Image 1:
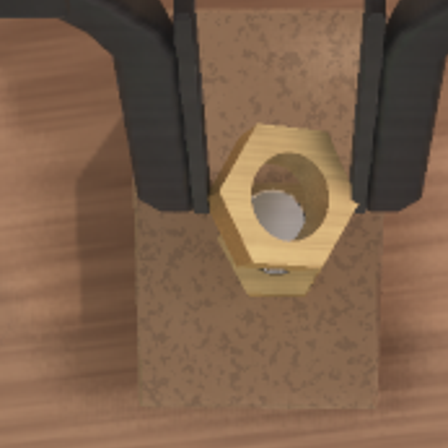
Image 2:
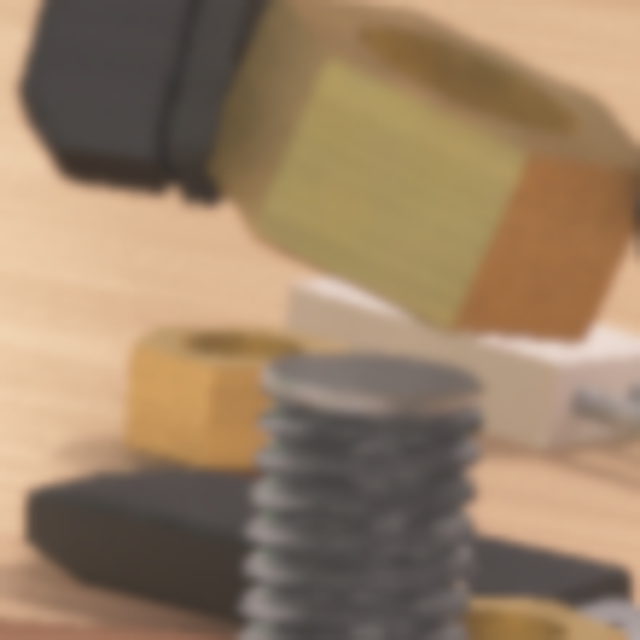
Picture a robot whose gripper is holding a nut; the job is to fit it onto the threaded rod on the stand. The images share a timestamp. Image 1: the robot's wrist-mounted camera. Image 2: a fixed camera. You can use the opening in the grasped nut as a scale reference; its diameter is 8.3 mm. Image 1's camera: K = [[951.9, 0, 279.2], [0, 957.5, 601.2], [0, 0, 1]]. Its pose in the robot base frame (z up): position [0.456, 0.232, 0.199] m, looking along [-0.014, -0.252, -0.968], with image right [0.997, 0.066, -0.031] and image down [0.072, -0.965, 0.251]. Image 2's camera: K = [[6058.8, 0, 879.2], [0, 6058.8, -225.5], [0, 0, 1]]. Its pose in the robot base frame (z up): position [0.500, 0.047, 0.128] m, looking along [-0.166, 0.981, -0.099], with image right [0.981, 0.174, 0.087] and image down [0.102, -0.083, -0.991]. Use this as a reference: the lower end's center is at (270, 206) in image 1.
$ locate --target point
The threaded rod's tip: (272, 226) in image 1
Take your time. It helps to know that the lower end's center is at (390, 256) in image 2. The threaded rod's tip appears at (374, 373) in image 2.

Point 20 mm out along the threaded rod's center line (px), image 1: (264, 197)
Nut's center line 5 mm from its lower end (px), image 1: (285, 199)
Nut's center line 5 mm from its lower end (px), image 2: (448, 126)
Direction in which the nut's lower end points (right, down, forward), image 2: [-0.41, 0.90, 0.14]
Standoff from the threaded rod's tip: 4 mm
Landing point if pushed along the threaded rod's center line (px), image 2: (381, 365)
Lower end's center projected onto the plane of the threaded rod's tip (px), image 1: (271, 211)

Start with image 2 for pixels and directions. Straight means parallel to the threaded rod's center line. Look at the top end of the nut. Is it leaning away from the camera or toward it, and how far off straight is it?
Toward the camera, 5 degrees

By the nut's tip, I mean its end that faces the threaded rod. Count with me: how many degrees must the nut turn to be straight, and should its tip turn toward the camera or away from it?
5 degrees, toward the camera.

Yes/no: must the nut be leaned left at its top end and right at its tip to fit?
yes

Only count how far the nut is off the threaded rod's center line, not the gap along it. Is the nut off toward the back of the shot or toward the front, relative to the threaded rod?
Toward the back

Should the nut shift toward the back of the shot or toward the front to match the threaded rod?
Toward the front
